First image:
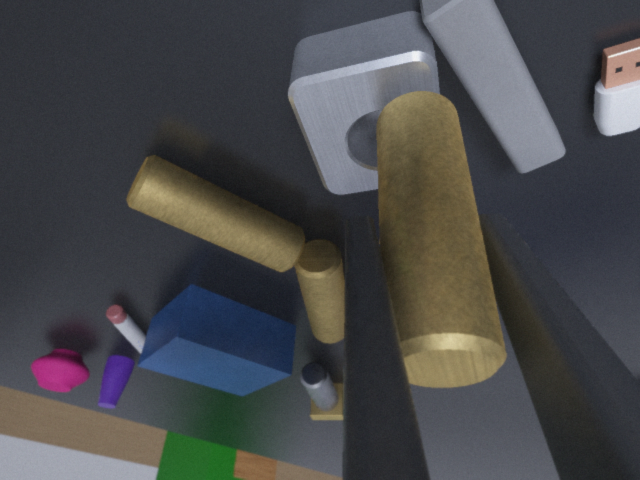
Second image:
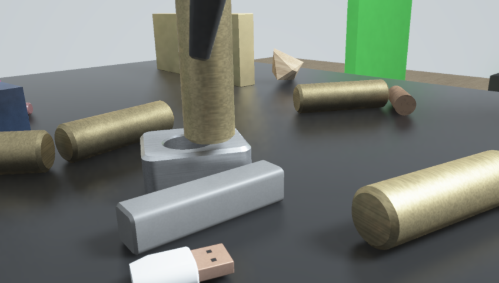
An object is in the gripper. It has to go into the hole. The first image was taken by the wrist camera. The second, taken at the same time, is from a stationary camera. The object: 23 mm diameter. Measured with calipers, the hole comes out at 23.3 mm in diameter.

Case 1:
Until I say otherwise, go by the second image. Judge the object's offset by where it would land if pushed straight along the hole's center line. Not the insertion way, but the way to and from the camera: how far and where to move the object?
9.6 mm farther from the camera

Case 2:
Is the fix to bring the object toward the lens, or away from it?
Away from the lens, 9.6 mm.
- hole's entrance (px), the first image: x=384, y=142
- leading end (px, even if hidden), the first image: x=416, y=121
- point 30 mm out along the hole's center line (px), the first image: x=387, y=214
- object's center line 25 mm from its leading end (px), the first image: x=423, y=183
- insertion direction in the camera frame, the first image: [0.05, -0.80, 0.60]
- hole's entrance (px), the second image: x=188, y=141
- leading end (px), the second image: x=210, y=138
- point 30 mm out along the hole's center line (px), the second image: x=183, y=77
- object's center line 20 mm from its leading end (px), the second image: x=207, y=94
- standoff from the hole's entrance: 3.8 mm
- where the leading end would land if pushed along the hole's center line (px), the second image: x=210, y=146
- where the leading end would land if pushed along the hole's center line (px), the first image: x=415, y=113
